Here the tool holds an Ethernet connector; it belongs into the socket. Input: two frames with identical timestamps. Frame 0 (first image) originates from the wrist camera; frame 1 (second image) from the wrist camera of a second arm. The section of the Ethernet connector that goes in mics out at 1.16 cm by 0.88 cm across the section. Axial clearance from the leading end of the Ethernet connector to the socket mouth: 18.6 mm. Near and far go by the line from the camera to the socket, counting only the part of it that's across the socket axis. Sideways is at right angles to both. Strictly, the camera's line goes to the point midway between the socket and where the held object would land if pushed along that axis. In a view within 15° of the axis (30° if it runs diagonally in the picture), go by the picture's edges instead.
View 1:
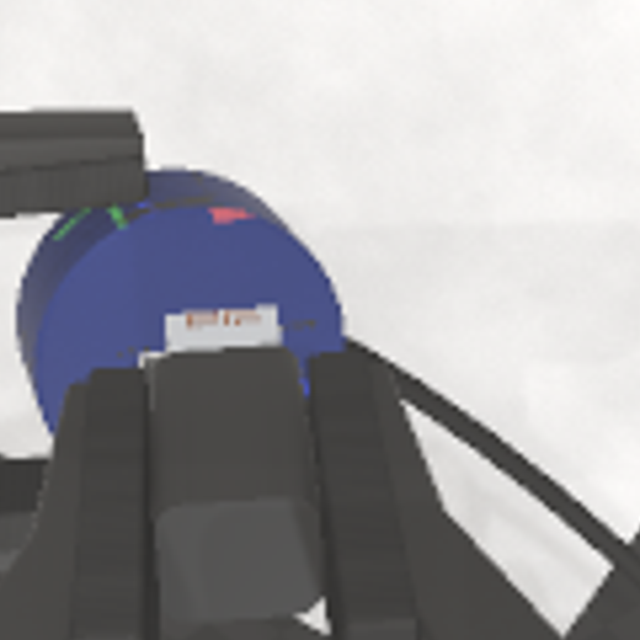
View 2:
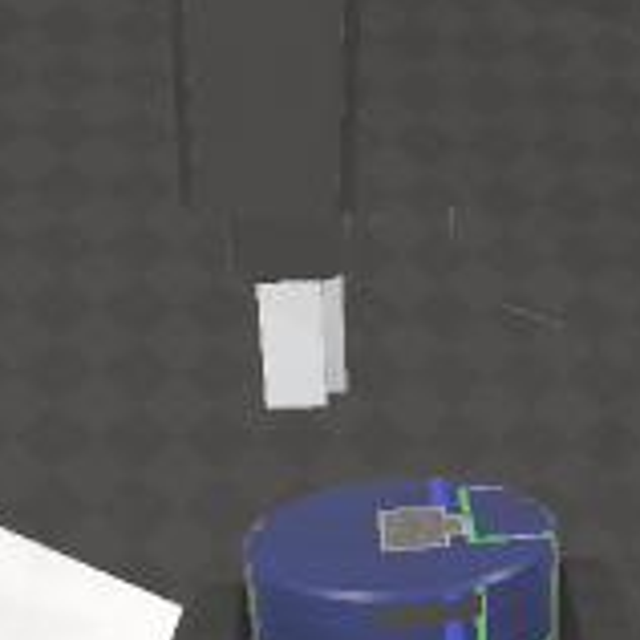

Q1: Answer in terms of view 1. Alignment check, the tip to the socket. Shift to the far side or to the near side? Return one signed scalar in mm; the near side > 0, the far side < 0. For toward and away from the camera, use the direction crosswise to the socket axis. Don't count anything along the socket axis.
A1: -11.1
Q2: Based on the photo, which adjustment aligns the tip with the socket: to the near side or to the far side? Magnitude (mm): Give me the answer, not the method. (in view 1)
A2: Far side, 11.1 mm
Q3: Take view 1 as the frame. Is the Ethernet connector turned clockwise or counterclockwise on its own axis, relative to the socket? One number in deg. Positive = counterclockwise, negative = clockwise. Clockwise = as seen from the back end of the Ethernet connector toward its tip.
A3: 0
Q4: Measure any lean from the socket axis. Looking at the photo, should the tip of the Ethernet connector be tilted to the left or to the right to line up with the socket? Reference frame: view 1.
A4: To the left.
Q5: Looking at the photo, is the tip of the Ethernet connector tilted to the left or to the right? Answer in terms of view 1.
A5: To the right.
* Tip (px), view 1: [223, 337]
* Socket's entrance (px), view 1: [194, 378]
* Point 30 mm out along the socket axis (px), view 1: [256, 485]
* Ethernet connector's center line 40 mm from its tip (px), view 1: [237, 531]
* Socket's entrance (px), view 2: [413, 527]
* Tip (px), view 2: [297, 384]
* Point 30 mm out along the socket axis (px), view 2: [397, 273]
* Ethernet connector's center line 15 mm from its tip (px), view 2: [289, 256]
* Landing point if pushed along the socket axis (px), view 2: [312, 535]
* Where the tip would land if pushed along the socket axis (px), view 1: [186, 281]
